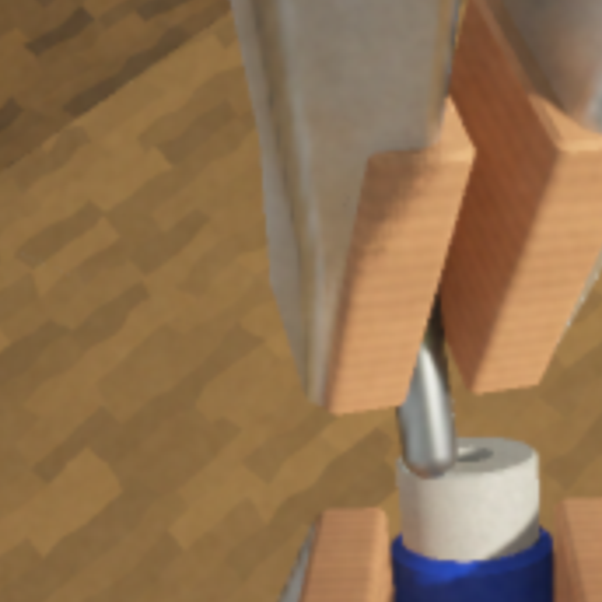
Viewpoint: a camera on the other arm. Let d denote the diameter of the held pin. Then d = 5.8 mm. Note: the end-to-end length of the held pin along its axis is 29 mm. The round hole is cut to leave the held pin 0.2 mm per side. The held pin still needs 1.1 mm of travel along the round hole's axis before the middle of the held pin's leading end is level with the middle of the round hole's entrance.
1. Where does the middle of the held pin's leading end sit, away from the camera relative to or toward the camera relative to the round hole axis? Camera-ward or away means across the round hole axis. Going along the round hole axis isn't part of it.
toward

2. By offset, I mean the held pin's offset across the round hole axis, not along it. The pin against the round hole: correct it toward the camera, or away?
away

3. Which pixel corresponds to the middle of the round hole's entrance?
(466, 454)

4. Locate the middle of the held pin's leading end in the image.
(433, 478)

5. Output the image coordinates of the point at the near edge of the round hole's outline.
(467, 462)

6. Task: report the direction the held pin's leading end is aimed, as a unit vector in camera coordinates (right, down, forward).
[0.14, 0.96, 0.24]

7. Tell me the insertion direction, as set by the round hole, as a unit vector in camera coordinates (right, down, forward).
[0.08, 0.96, 0.28]

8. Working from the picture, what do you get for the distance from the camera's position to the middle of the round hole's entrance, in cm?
10.9 cm

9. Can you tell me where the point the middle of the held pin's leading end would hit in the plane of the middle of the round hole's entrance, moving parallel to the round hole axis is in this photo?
(433, 488)

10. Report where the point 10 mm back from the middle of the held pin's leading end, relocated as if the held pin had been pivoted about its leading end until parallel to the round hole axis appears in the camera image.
(426, 381)
